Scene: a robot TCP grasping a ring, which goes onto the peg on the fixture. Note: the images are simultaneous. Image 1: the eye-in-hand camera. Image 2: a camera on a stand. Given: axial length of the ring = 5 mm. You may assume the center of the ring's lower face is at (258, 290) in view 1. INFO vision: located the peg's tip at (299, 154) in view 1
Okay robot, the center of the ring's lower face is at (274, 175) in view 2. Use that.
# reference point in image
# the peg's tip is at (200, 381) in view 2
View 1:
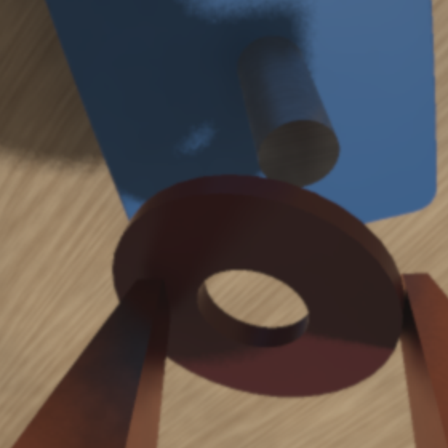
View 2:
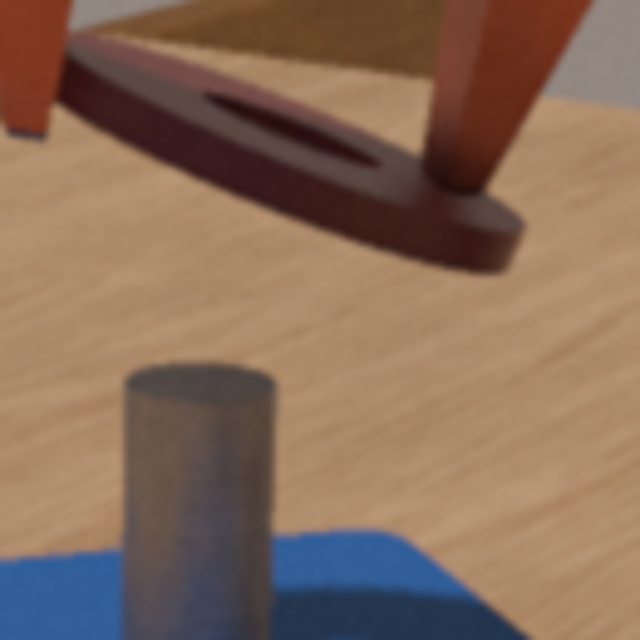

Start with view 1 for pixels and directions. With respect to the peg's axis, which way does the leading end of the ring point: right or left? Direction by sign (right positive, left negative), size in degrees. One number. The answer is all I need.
20
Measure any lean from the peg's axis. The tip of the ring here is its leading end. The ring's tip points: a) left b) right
b
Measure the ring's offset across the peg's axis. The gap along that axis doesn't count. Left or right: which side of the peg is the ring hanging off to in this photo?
left
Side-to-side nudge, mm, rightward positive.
12.8 mm
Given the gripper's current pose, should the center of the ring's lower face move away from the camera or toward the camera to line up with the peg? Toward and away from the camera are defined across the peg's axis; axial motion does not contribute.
toward
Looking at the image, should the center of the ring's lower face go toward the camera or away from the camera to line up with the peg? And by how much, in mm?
toward, 14.2 mm
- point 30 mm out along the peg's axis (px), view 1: (336, 272)
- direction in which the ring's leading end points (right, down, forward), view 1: [0.21, -0.63, 0.75]
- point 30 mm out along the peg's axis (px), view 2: (207, 78)
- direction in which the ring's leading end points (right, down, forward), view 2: [-0.38, 0.90, 0.21]
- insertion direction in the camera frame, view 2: [-0.04, 0.95, 0.31]
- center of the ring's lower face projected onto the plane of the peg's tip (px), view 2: (270, 336)
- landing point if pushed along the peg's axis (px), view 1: (246, 227)
